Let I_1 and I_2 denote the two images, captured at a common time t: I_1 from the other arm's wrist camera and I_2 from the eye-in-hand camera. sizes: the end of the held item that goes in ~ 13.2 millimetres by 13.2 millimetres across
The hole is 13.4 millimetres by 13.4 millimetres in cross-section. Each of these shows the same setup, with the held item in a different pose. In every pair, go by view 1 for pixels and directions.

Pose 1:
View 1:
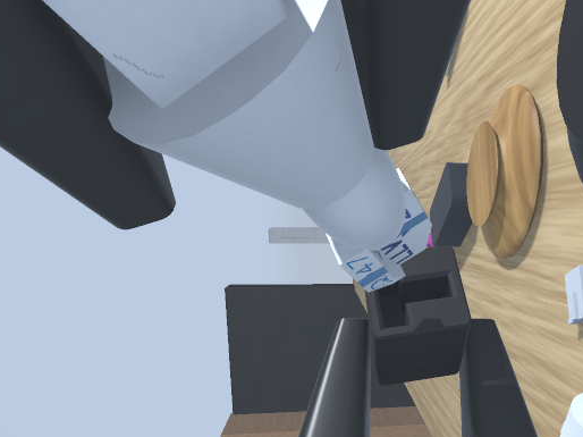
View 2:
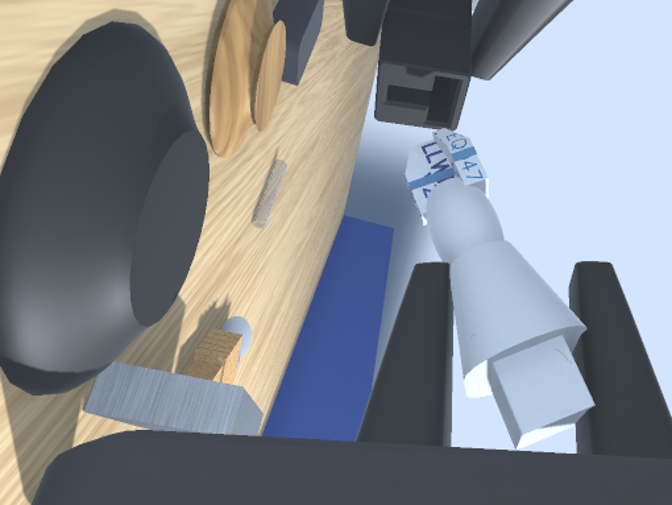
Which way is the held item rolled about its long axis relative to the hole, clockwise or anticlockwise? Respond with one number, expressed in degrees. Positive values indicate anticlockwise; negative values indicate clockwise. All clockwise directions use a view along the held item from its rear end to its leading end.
+13
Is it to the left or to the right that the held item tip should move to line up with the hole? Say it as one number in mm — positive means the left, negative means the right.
-2

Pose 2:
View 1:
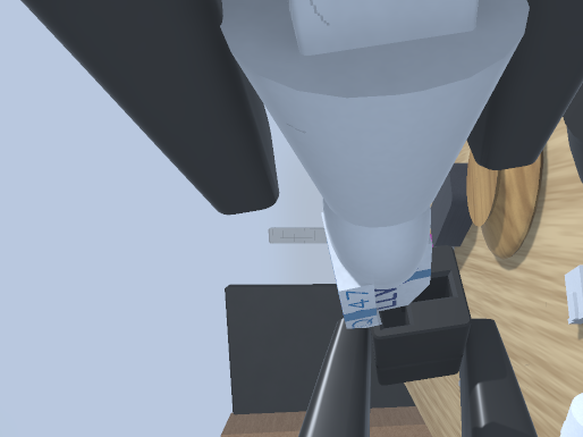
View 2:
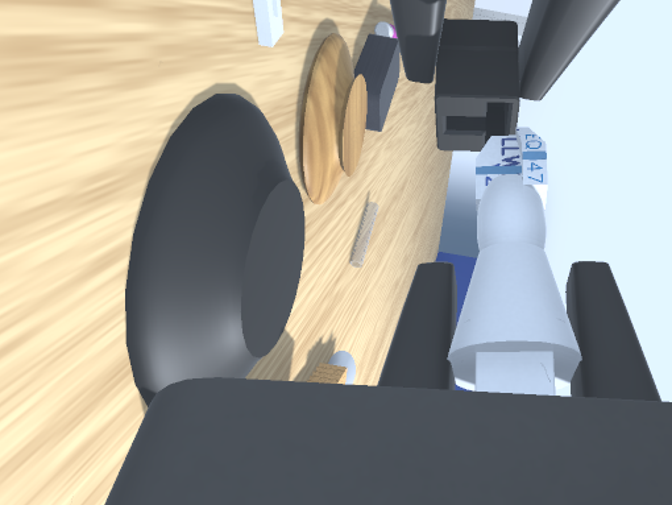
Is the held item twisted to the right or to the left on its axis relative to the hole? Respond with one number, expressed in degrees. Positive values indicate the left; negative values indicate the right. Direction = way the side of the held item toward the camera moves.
-4
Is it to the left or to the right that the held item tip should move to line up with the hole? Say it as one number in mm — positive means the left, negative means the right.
-5

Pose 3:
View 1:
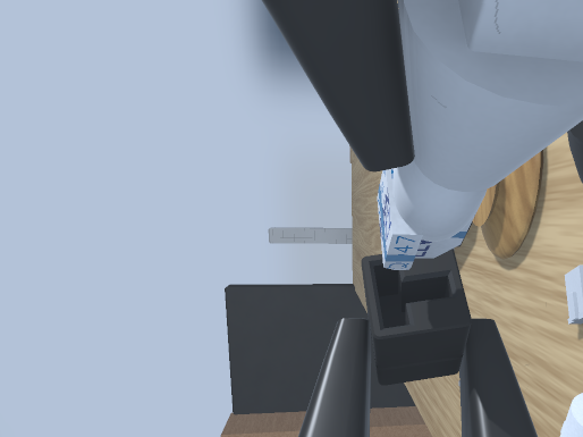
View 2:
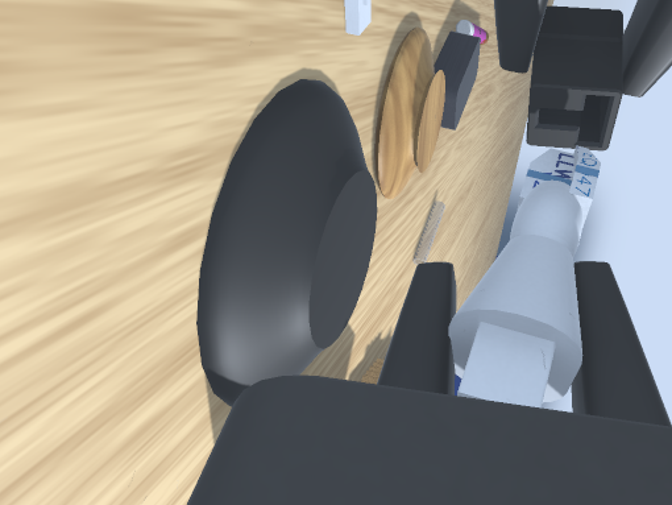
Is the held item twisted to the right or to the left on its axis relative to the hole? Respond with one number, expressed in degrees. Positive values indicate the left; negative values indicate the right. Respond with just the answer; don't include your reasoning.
+4
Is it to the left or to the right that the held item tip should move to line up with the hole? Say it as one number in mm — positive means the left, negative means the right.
-1

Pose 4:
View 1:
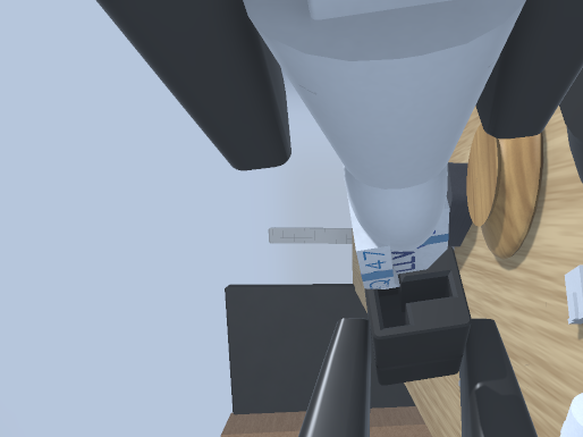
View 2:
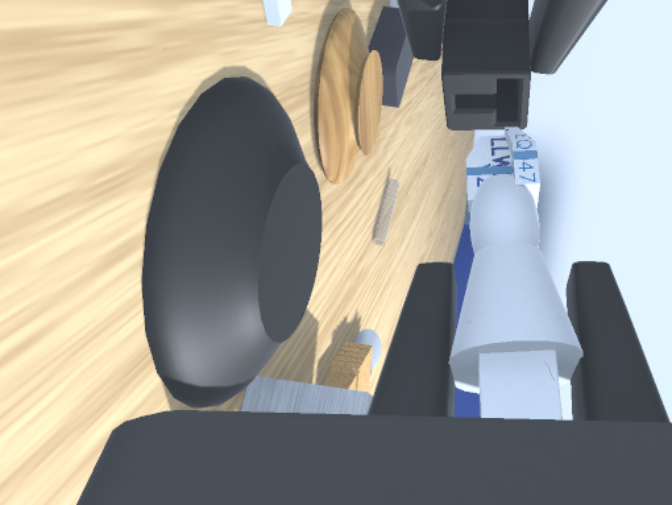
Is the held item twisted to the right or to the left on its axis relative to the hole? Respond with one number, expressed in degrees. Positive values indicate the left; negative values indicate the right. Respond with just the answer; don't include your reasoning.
0
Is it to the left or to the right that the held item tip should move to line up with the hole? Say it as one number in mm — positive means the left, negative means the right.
-2
